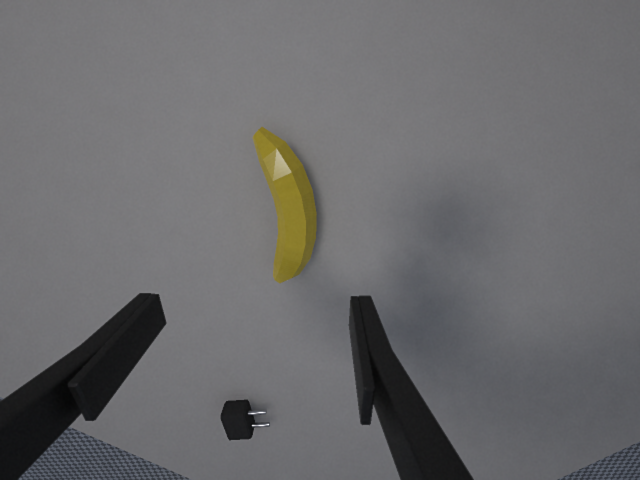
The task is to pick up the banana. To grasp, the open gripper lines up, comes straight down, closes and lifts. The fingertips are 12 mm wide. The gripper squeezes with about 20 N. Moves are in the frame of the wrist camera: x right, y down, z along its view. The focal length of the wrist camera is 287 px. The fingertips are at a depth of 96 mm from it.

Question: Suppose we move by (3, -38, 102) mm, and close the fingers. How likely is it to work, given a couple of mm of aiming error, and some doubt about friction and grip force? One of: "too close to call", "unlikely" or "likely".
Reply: too close to call

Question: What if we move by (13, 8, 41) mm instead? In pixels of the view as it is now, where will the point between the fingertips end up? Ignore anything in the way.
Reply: (303, 305)

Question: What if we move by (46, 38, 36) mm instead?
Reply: (373, 372)

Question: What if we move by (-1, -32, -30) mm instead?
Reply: (222, 203)

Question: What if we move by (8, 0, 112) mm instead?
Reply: (301, 272)
